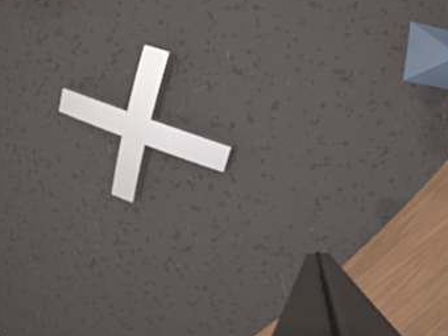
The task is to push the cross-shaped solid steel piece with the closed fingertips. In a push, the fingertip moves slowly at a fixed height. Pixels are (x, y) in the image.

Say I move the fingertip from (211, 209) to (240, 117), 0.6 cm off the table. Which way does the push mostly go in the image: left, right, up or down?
up

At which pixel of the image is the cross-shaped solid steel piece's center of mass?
(138, 126)

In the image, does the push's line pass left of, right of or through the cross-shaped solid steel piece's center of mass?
Right of it

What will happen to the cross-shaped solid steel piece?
It slides, and turns counterclockwise by about 30° (seen from above).
